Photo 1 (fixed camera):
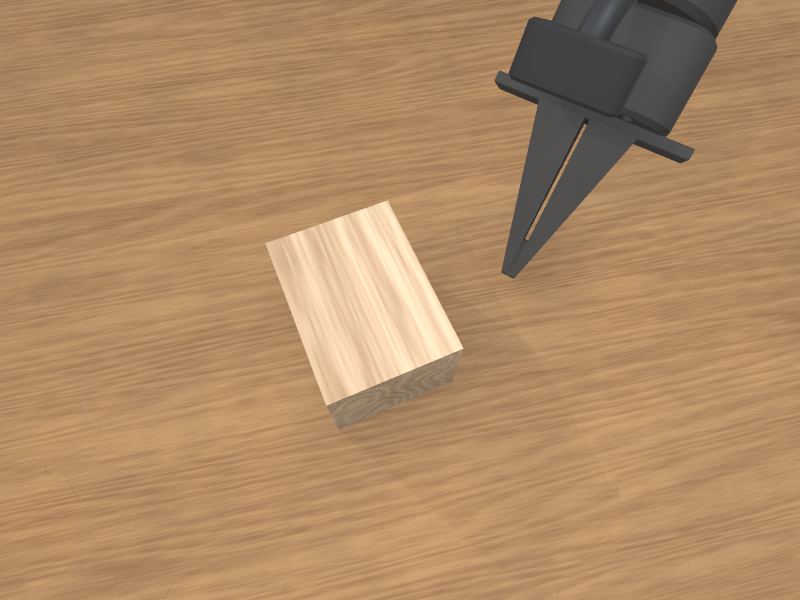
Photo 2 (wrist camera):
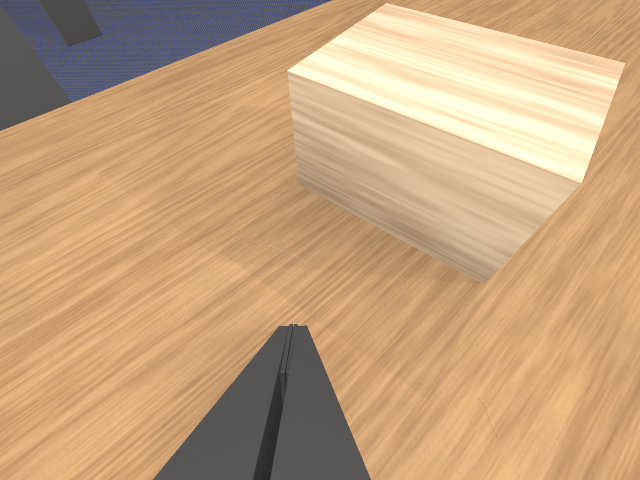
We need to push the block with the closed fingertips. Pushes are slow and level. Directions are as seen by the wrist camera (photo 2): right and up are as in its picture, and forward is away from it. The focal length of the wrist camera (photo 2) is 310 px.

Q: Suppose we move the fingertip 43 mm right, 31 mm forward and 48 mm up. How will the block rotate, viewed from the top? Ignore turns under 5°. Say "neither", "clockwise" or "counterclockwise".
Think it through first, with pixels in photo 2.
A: The push goes from [294, 337] to [401, 201].
In photo 2, it goes mostly up.
The center of mass is at [432, 135]. Projected to the push's height, it's at [418, 176].
The push's line passes through the center of mass.
Pushing up, through the center of mass, slides it with almost no turn.
Answer: neither

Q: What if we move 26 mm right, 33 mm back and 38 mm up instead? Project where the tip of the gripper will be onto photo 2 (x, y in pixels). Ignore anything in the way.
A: [399, 209]

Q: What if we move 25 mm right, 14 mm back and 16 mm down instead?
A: [381, 410]
